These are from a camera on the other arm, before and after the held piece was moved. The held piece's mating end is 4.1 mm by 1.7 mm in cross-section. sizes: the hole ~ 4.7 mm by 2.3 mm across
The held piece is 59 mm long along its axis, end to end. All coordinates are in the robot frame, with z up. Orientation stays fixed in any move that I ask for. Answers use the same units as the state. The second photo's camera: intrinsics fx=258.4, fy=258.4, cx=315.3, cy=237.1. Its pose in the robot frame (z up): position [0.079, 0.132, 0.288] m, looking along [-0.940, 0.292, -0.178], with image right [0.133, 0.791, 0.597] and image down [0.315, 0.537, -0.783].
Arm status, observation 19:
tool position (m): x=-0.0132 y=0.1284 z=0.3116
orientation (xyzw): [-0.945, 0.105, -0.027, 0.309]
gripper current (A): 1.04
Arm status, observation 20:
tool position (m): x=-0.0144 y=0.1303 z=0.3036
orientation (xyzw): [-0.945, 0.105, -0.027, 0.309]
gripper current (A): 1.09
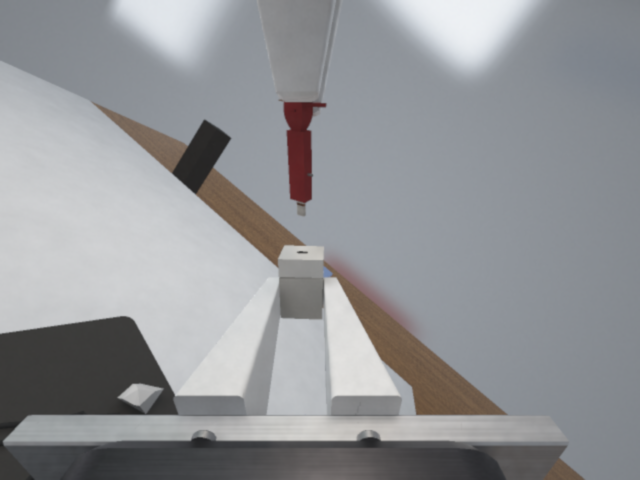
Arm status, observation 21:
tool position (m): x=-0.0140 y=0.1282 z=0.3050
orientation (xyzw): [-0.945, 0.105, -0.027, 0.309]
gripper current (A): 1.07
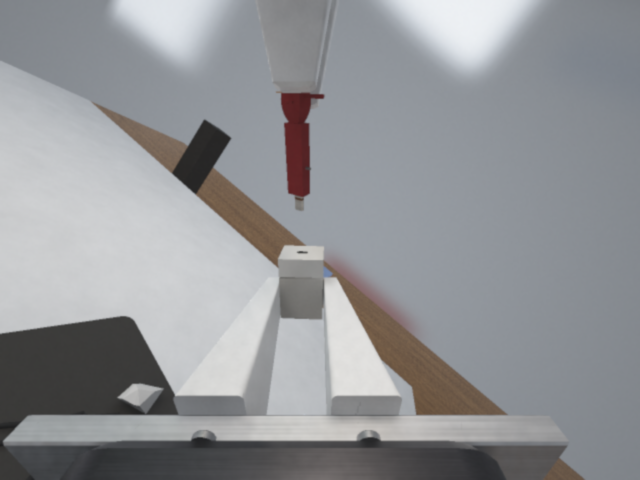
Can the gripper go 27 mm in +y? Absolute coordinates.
x=-0.0140 y=0.1552 z=0.3050

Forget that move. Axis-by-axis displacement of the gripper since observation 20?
x=0.0004 y=-0.0021 z=0.0014
